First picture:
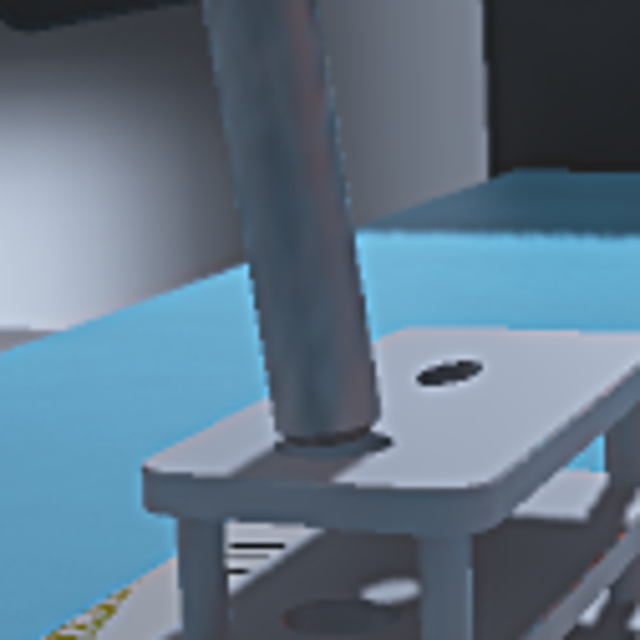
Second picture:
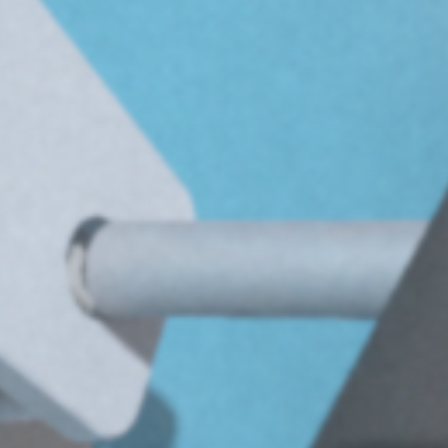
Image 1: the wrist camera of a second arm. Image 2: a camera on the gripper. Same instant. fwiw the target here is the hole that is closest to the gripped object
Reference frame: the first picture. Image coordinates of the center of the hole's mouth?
(333, 444)

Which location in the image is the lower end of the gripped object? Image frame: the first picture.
(331, 437)

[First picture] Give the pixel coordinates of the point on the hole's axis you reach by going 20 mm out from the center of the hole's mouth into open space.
(324, 247)

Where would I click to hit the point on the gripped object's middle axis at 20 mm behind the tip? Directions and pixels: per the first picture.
(300, 244)

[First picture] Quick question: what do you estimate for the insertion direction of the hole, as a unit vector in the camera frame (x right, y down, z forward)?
[0.06, 0.97, 0.25]

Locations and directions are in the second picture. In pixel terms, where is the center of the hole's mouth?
(101, 268)

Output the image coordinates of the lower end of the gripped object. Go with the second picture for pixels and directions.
(102, 268)

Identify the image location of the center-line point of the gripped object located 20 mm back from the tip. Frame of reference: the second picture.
(263, 269)

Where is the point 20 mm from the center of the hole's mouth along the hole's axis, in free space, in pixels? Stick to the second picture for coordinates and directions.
(261, 249)

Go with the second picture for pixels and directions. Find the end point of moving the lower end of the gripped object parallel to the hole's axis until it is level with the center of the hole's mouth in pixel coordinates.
(98, 268)

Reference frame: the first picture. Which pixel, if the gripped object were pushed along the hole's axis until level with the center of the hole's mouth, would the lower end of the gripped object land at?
(331, 443)

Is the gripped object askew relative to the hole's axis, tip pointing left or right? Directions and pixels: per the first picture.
Right

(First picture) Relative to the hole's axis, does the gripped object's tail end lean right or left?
Left
